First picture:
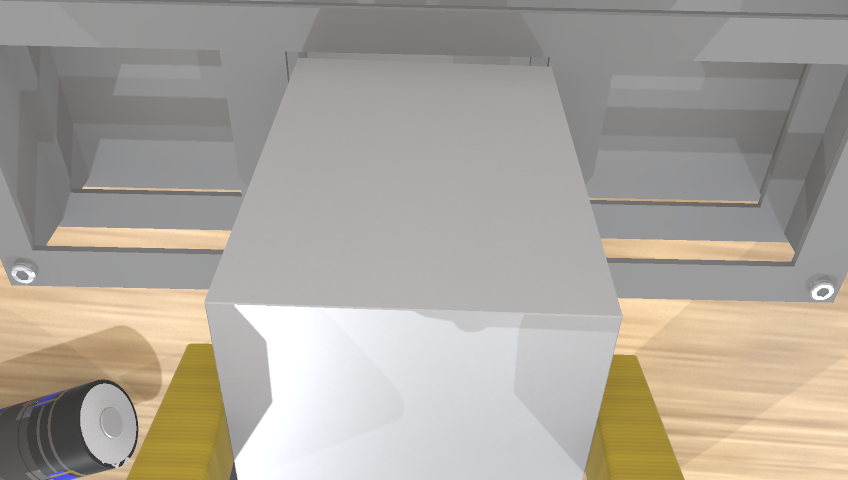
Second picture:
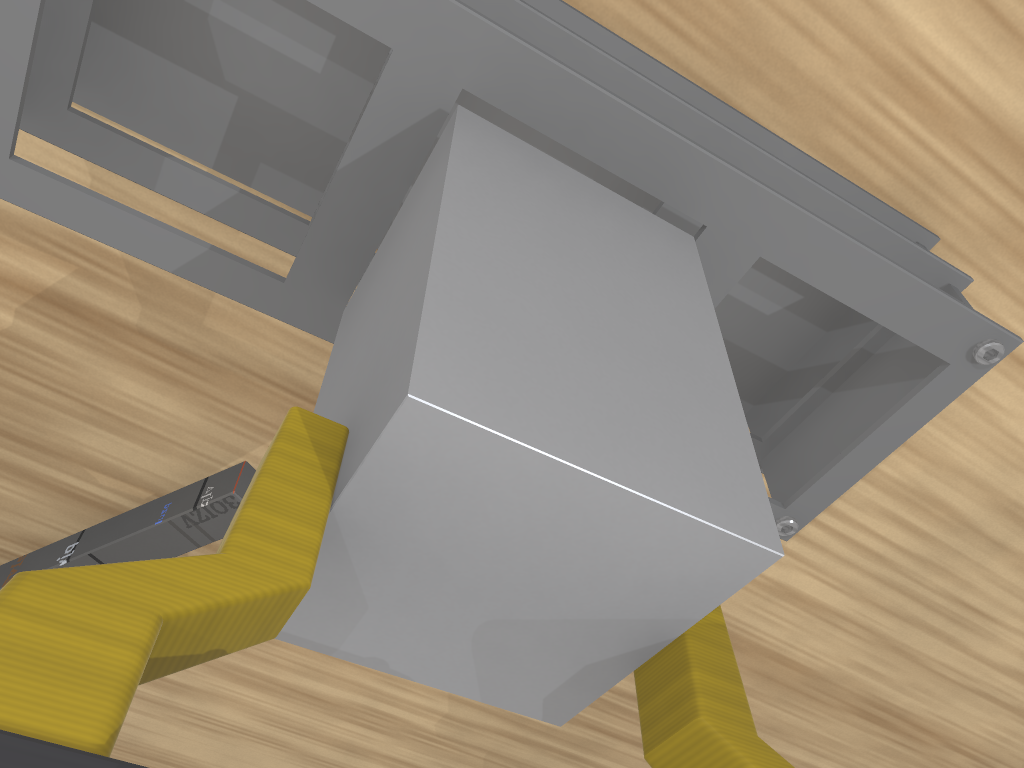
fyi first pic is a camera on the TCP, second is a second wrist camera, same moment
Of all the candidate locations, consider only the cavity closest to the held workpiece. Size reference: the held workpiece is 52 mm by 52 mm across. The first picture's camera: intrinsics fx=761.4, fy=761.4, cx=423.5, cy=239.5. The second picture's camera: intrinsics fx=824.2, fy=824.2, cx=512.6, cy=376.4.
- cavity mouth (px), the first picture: [415, 166]
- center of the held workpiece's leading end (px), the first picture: [421, 170]
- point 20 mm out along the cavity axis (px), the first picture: [414, 218]
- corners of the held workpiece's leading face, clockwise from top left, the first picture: [298, 57], [551, 66], [524, 265], [312, 258]
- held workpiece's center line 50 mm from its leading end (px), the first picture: [415, 320]
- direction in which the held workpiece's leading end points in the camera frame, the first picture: [0.02, -0.59, 0.81]
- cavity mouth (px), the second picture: [518, 270]
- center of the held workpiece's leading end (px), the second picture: [511, 274]
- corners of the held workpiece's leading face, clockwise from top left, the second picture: [458, 104], [693, 236], [552, 404], [343, 310]
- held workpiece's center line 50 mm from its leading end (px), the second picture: [505, 450]
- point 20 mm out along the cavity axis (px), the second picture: [518, 325]
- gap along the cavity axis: 0.2 cm
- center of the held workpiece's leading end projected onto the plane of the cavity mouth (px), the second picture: [512, 268]
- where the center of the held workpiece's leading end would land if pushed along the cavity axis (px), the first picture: [421, 165]

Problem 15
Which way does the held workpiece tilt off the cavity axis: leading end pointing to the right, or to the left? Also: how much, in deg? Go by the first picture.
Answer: right, 0.6 degrees

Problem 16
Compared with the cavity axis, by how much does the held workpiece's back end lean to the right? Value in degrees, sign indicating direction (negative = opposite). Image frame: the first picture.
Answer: -0.6

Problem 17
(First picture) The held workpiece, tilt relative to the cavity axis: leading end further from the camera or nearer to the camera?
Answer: further

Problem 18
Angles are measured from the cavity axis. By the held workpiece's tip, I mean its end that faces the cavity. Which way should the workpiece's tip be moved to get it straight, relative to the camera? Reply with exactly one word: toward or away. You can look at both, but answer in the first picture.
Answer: toward

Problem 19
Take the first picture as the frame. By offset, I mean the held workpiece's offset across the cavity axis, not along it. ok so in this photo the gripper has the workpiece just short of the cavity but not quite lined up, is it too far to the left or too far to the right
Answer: too far to the right

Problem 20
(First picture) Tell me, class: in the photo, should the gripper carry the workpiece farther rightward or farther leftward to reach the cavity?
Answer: It should carry it farther leftward.

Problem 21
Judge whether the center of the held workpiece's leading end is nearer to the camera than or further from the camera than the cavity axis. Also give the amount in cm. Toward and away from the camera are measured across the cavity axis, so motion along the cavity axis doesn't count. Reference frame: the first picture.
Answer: 0.0 cm

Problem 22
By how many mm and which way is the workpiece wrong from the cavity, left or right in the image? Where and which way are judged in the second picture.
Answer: 1 mm left
